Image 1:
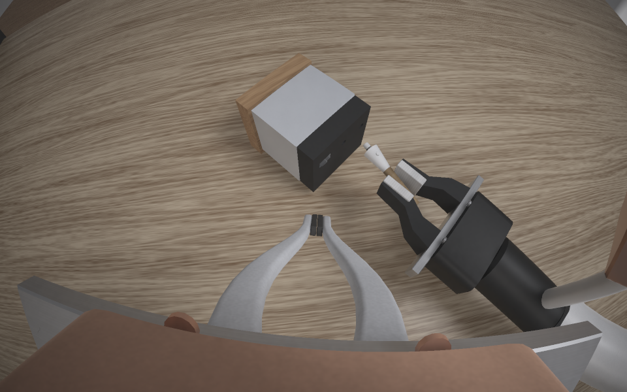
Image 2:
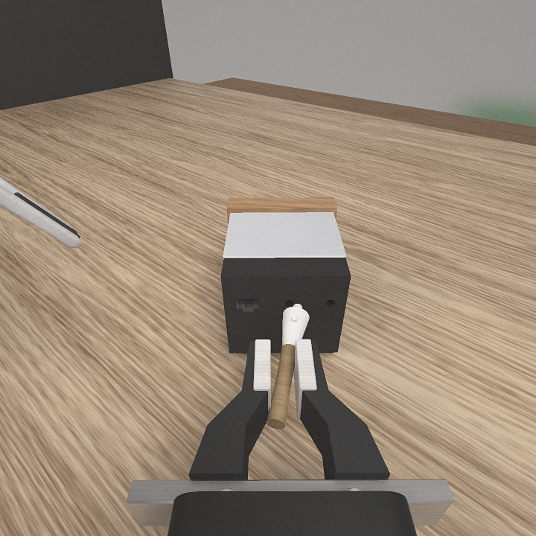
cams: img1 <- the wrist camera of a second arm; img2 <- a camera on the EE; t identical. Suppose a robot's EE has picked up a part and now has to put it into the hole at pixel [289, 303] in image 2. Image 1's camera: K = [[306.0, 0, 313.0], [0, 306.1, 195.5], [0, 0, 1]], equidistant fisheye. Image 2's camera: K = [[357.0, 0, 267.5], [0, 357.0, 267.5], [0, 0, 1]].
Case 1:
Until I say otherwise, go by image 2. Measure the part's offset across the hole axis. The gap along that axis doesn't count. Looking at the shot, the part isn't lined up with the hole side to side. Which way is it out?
Right
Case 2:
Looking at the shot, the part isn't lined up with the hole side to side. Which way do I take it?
Left
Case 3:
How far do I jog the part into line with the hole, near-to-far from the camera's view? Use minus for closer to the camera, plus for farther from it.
+14 mm
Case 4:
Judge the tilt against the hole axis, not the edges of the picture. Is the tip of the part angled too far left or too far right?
Too far right
